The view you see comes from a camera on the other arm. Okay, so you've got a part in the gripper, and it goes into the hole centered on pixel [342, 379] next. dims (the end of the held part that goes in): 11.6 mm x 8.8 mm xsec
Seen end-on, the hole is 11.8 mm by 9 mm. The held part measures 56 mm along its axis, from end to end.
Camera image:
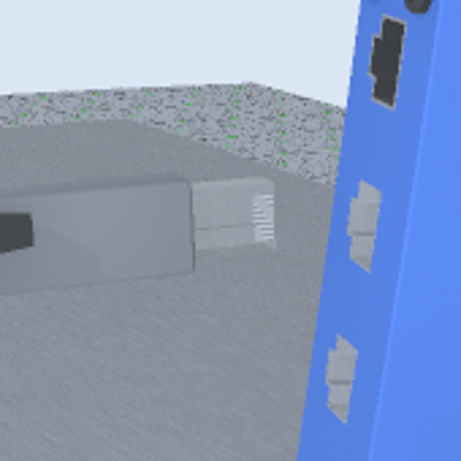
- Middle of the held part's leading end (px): [270, 213]
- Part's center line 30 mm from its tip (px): [96, 231]
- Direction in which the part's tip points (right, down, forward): [0.95, -0.12, 0.29]
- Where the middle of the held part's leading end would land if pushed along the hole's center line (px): [298, 213]
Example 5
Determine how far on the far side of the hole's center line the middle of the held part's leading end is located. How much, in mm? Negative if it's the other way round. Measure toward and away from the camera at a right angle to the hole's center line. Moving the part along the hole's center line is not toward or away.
18
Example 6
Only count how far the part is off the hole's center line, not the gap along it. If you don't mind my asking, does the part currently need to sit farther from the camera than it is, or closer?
closer
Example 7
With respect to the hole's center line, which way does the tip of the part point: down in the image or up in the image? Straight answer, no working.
Up
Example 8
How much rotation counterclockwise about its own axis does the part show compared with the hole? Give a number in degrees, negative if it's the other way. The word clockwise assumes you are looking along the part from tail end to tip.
6
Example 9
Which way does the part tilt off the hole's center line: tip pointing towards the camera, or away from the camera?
Towards
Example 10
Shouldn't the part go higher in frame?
No
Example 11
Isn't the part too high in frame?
Yes
